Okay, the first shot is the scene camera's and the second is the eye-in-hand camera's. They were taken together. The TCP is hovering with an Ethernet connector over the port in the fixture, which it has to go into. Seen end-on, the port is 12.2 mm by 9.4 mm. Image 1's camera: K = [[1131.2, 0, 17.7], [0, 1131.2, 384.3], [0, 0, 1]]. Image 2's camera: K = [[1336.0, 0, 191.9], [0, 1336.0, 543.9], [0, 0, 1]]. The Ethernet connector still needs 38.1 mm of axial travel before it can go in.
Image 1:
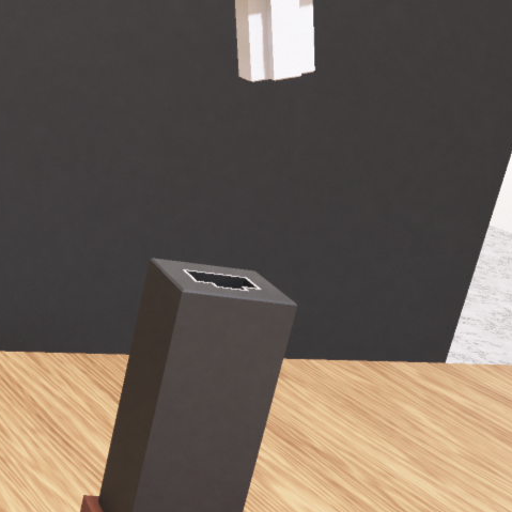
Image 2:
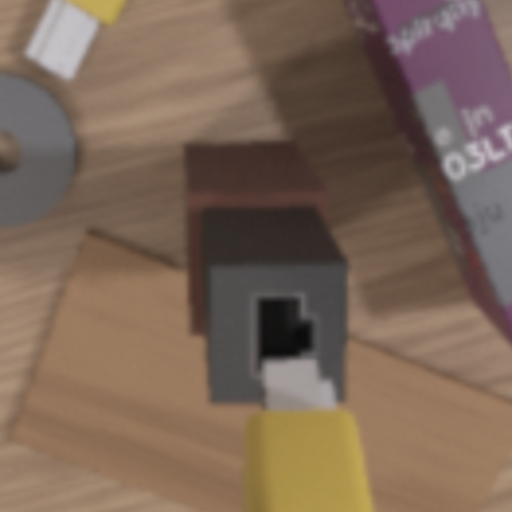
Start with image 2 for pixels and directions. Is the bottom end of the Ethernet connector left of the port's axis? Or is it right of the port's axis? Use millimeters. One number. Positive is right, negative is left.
-1
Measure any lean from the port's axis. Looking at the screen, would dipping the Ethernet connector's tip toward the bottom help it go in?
Yes
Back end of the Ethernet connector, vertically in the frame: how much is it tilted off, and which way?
17°, down
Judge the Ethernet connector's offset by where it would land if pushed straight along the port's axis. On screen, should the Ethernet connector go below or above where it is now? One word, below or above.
below
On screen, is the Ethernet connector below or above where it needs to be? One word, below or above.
above
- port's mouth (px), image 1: [221, 279]
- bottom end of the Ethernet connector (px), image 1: [276, 74]
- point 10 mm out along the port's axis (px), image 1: [233, 228]
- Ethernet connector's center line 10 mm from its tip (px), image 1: [274, 16]
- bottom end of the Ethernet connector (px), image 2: [288, 397]
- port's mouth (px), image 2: [278, 336]
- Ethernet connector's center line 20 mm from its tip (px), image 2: [301, 493]
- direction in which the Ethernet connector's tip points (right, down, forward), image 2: [-0.02, -0.65, 0.76]
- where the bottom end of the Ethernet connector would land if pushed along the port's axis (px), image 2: [268, 325]
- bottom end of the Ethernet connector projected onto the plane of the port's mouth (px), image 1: [227, 278]
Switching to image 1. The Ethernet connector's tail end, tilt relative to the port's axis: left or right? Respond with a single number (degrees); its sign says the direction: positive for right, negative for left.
-16
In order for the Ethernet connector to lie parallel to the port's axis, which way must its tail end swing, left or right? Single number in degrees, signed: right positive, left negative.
+16
